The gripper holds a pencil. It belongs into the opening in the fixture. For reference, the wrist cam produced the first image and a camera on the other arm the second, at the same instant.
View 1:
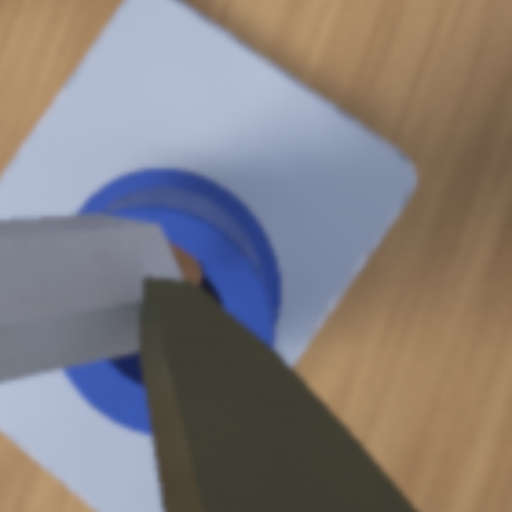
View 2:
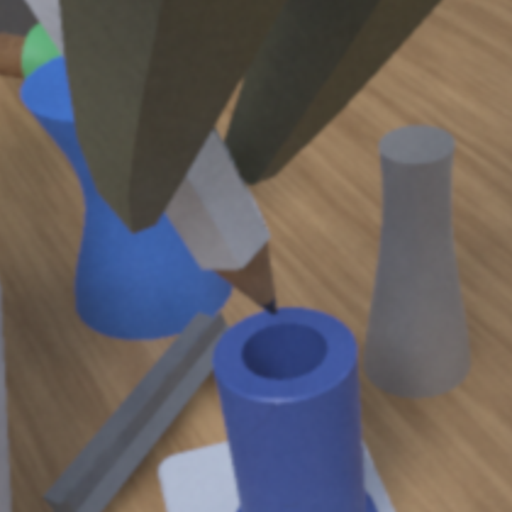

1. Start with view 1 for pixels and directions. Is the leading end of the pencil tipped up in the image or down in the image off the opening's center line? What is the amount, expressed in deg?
down, 1°

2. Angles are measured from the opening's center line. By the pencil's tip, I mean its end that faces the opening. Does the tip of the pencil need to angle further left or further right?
Further left

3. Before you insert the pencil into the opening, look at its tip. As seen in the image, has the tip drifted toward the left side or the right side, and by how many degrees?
The right side, 20 degrees
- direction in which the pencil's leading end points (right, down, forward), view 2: [0.30, 0.46, 0.84]
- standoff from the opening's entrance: 2.0 mm
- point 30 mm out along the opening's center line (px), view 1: [146, 371]
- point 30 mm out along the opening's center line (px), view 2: [260, 152]
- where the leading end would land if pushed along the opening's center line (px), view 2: [275, 323]
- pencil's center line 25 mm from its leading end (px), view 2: [204, 194]
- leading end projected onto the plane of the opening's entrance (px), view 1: [200, 266]
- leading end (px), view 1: [200, 268]
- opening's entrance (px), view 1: [158, 320]
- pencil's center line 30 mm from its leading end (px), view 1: [49, 290]

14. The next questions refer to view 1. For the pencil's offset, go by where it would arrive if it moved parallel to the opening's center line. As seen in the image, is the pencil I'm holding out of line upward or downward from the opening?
upward
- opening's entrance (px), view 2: [284, 350]
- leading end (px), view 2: [273, 312]

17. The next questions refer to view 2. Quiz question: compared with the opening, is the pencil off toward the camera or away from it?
Away from it
